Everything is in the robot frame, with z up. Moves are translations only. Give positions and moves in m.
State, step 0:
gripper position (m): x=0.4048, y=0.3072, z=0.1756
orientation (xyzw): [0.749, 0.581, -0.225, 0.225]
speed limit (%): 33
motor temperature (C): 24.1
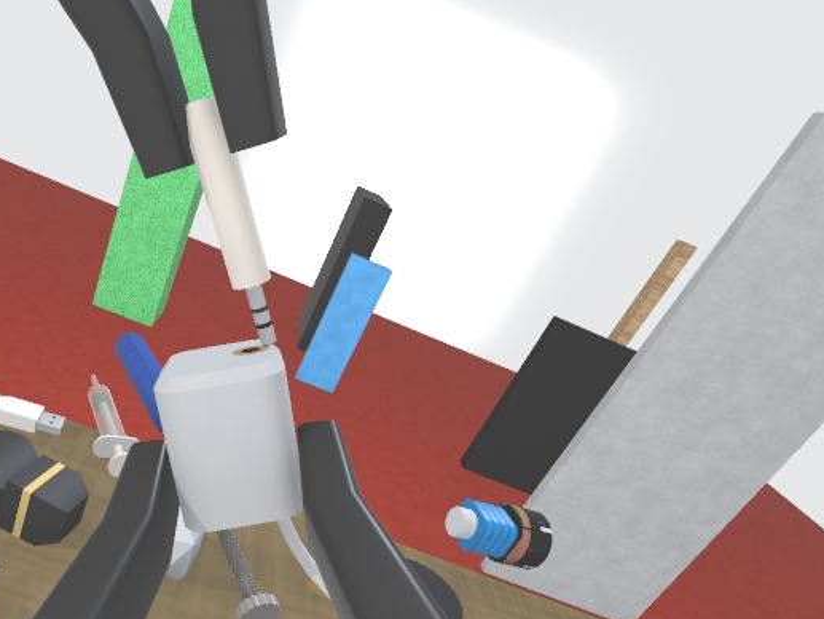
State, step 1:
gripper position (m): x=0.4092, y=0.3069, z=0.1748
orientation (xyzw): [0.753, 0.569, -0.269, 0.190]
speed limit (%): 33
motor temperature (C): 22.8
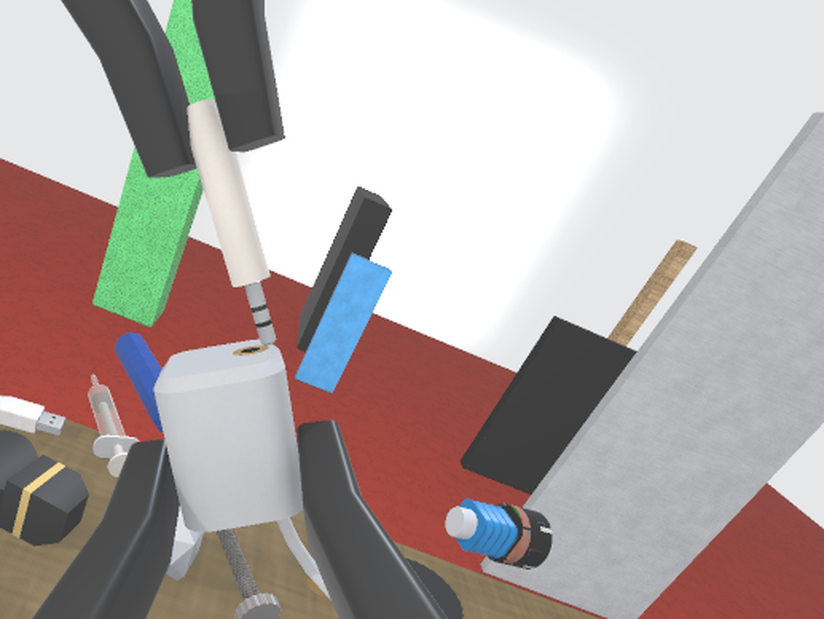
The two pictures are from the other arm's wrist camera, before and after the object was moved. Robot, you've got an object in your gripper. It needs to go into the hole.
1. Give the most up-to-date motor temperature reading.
22.8 C
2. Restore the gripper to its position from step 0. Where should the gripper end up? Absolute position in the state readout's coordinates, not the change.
x=0.4048, y=0.3072, z=0.1756
